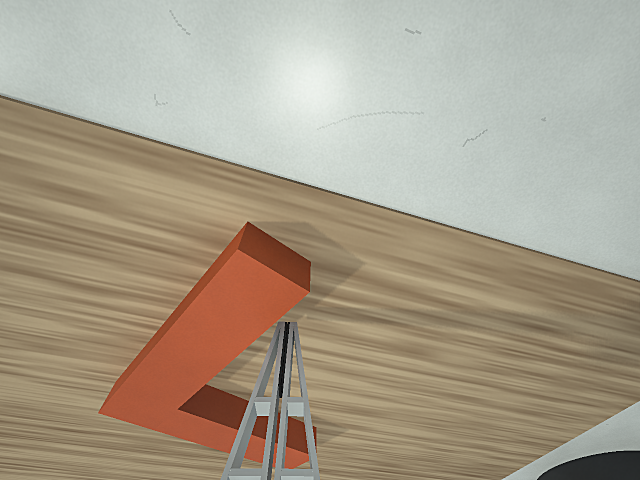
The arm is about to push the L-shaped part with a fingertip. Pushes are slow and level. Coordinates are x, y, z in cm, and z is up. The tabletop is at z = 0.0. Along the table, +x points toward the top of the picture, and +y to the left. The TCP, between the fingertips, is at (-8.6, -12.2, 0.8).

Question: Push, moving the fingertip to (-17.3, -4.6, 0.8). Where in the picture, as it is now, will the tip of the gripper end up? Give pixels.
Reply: (160, 432)

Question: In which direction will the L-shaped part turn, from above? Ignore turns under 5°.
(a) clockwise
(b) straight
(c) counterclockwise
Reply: b
